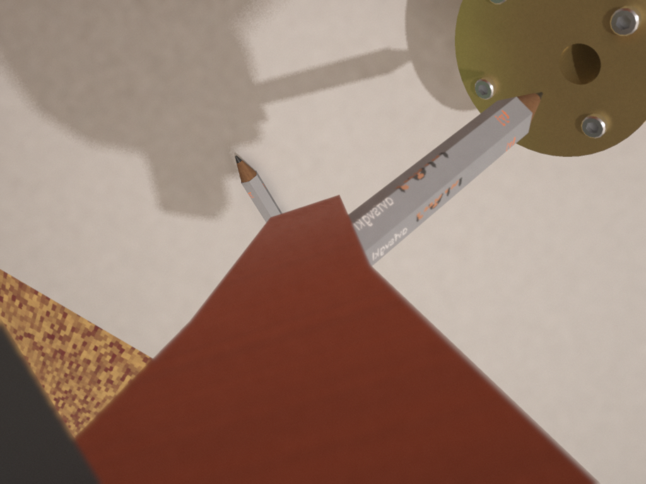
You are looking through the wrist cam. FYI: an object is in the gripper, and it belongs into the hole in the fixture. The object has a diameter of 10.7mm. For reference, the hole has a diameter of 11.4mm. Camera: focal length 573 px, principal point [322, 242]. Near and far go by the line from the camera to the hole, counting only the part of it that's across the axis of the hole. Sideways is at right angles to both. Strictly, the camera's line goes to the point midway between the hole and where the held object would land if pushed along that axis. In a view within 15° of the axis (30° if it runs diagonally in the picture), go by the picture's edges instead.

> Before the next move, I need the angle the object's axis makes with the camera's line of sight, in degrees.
36 degrees
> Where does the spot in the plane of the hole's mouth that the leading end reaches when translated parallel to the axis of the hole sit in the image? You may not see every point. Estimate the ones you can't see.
[576, 64]
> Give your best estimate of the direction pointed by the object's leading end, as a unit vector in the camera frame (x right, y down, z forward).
[0.69, -0.54, 0.48]
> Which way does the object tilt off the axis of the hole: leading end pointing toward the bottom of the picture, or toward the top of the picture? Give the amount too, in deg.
0 degrees
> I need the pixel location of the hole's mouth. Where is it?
[579, 64]
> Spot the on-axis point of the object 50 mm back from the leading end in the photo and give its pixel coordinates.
[420, 191]
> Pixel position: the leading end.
[541, 93]
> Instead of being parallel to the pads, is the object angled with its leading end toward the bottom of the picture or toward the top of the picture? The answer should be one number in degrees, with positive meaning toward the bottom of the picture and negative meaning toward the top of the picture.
-5
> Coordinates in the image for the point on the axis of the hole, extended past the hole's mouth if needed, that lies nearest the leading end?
[543, 93]
